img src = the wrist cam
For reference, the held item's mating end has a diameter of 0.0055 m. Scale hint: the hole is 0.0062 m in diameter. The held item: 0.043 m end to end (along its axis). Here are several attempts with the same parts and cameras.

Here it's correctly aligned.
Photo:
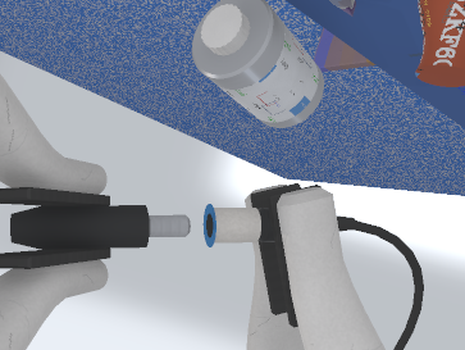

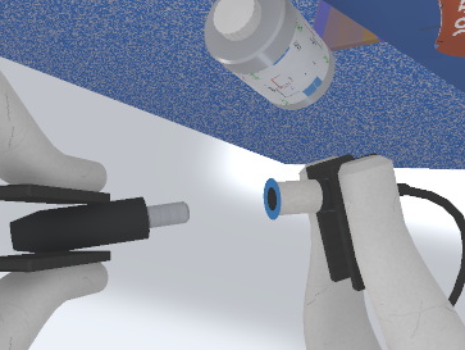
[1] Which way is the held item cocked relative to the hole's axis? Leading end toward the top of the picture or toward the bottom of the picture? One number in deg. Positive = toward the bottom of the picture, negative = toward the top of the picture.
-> -4
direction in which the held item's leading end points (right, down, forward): [0.97, -0.14, 0.18]
